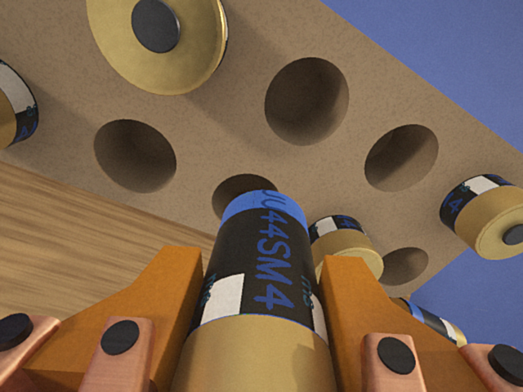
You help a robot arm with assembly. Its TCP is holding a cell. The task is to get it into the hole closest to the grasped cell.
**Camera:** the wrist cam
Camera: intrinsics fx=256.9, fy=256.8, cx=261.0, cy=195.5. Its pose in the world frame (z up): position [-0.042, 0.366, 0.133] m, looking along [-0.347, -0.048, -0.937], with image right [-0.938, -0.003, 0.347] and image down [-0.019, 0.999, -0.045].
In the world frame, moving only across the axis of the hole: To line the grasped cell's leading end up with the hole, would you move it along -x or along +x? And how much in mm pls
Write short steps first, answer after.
Move right ≈ -5.3 mm, along [-0.94, -0.09, 0.32]
Move farther from the camera ≈ 4.0 mm, along [-0.25, 0.82, -0.52]
x: -5.3 × -0.94 + 4.0 × -0.25 = 4.0 mm
So: 4.0 mm +x
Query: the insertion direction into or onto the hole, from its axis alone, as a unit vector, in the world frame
[-0.22, -0.57, -0.80]
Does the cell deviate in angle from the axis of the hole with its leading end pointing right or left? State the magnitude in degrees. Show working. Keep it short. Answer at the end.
Leading end at [263, 226]
30 mm back along its center line: [258, 312]
If it were straight, that would be at [275, 315]
The difference has a component of 16.0 px left
At about 4.77 px/mm, that's 16.0 / 4.77 = 3.4 mm
Its rear end leans asin(3.4 / 30) = 7° that way, so its leading end points right
So: 7° right
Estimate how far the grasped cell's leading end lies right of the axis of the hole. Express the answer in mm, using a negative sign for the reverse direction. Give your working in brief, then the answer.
Leading end at [263, 226], hole at [246, 204]
Gap along the axis ≈ 18.6 mm
Pushed straight in, it lands at [259, 194]
Its miss has a component of 14.1 px right
Scale that way ≈ 2.67 px/mm
Offset = 14.1 / 2.67 = 5.3 mm
So: 5.3
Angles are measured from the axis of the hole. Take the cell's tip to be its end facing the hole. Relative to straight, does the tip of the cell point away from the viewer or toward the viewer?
away
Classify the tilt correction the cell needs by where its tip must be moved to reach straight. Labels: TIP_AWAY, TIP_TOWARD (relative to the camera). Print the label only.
TIP_TOWARD
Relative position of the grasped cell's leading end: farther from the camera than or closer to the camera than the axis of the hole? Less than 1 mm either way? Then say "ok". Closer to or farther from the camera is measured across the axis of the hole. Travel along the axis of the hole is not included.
closer
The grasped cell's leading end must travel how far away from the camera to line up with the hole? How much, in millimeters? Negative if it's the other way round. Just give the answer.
4.0
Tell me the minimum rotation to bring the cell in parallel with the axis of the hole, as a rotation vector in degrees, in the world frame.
[0, -5, 4]
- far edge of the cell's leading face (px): [265, 257]
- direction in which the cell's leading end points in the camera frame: [0.04, -0.50, 0.86]
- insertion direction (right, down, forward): [-0.07, -0.53, 0.85]
